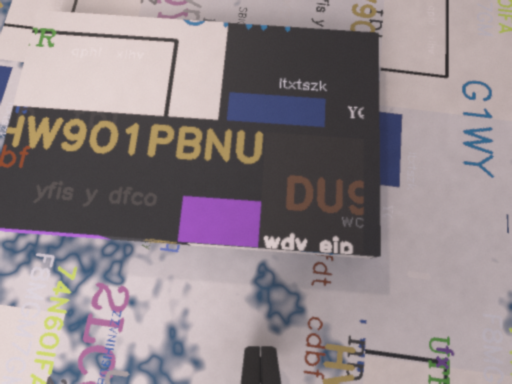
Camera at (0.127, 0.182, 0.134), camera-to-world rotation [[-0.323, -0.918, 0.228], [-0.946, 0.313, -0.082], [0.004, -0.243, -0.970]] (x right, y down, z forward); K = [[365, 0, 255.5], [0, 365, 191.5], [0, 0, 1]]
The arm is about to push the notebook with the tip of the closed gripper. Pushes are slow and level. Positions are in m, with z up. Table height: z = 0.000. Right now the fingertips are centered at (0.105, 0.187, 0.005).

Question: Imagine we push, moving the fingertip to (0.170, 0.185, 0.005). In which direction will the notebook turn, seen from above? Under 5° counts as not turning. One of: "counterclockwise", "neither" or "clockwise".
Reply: neither

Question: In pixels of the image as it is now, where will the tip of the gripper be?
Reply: (207, 171)
